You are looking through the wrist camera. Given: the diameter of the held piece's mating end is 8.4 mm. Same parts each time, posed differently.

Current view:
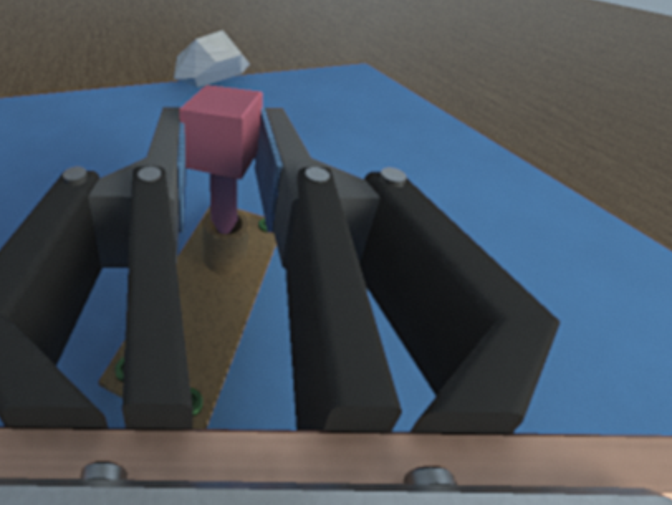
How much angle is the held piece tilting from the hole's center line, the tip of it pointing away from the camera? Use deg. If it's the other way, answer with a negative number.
-2.8
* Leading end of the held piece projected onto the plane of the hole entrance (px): [224, 230]

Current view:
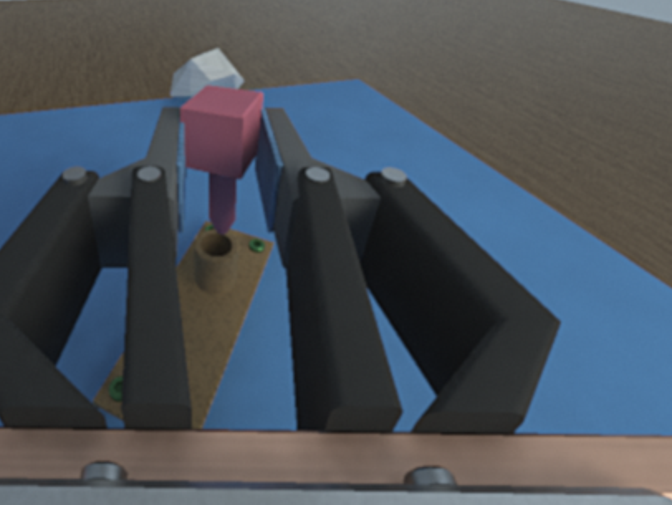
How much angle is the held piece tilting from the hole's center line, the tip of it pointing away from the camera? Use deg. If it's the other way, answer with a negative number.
-2.6
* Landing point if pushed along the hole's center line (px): [221, 253]

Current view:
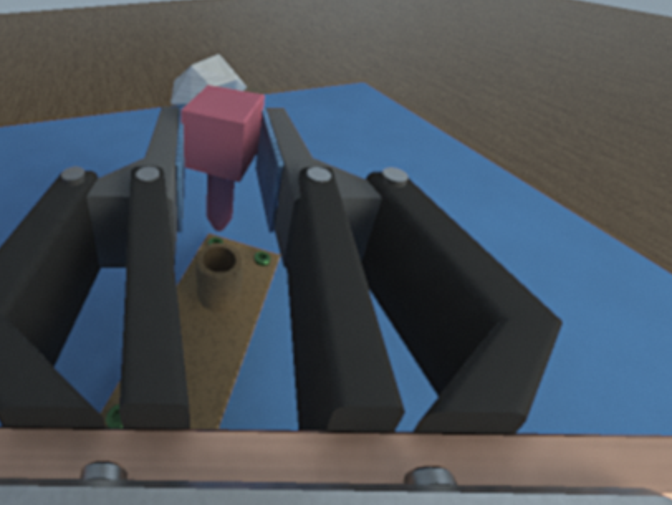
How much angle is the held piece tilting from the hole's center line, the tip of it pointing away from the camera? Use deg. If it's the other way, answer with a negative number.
1.3
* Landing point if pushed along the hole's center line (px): [218, 248]

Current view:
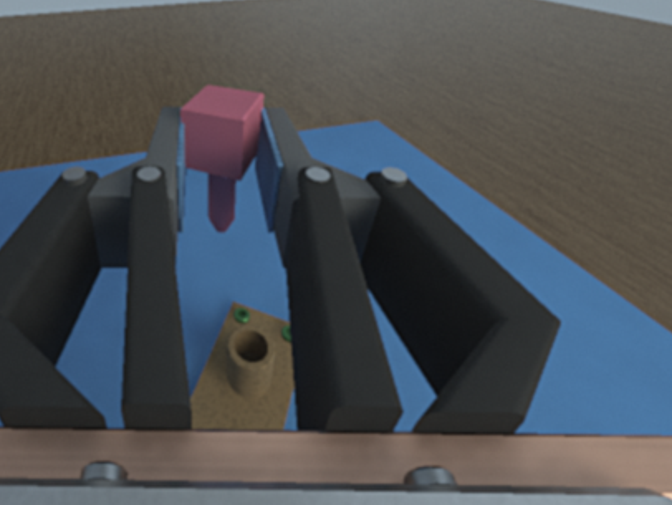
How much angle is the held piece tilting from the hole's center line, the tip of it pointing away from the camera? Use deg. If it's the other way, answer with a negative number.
0.0
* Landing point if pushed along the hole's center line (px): [220, 297]

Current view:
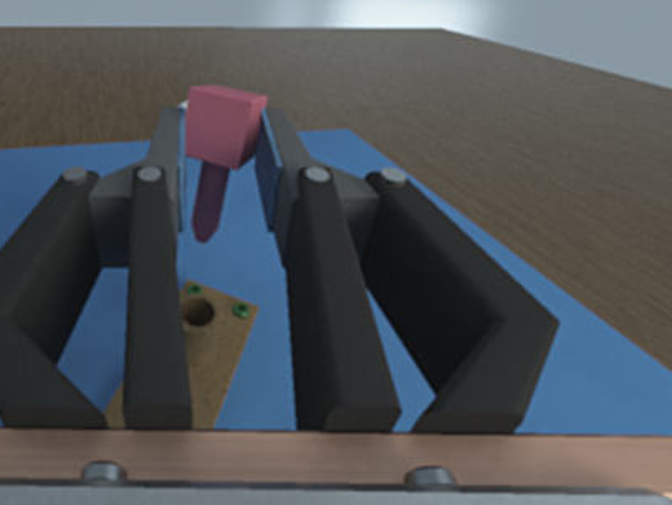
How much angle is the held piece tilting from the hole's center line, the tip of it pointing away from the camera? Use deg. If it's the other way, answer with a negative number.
-12.8
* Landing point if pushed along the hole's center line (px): [197, 299]
